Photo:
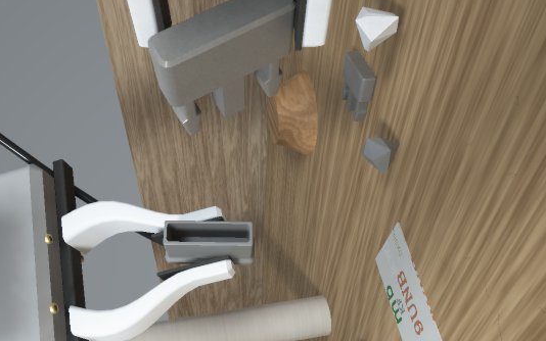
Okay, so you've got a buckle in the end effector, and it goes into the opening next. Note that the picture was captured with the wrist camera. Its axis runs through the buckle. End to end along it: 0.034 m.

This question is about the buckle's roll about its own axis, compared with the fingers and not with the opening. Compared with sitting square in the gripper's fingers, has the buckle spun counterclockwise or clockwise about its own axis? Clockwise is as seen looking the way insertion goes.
counterclockwise

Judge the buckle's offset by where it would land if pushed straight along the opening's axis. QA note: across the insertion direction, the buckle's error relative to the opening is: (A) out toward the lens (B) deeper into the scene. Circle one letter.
B

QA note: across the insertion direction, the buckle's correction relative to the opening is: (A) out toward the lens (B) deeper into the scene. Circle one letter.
A

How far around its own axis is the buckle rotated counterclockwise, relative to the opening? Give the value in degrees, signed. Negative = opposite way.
29

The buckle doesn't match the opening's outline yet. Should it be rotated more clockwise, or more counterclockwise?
It should be rotated more clockwise.

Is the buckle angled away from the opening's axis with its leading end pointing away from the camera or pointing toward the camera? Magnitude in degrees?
toward, 1 deg

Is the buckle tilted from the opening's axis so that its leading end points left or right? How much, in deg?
right, 2 deg

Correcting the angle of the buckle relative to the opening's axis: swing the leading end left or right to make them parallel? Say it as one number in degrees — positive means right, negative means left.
-2
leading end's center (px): (229, 105)
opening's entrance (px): (208, 232)
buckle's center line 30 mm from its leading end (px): (223, 32)
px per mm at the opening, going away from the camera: 2.2
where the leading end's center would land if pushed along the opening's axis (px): (229, 192)
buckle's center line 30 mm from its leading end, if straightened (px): (228, 33)
